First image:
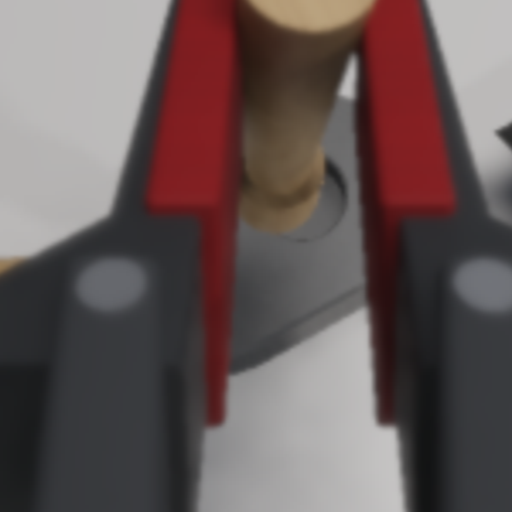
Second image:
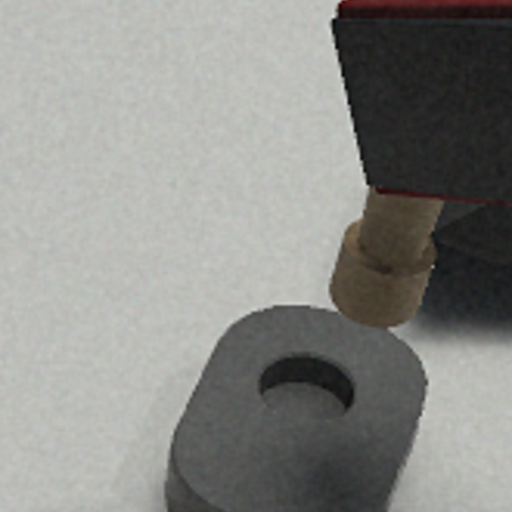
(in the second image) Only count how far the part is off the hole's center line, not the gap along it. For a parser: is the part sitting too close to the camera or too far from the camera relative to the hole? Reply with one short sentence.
It is too close to the camera.

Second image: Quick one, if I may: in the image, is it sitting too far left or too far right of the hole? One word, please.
right

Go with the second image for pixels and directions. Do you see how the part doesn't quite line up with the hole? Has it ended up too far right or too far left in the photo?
It's ended up too far right.

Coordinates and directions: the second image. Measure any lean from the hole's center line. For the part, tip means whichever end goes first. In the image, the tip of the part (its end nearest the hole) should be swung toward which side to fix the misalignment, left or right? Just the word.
right
